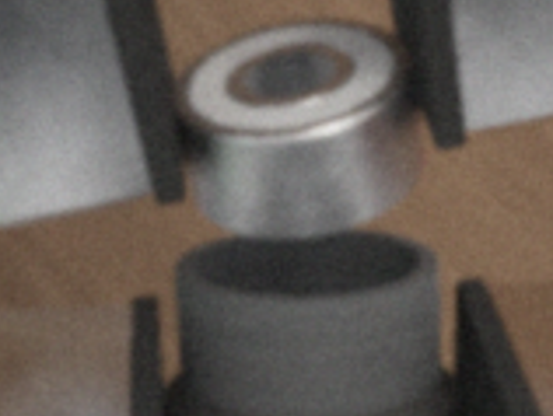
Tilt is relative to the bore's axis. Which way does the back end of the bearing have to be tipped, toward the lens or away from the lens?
Away from the lens
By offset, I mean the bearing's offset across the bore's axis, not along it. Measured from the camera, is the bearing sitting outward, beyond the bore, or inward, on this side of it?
Inward
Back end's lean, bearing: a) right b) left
b
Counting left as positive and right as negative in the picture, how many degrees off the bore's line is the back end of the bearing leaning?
7°
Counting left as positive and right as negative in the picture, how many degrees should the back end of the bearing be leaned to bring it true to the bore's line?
-7°
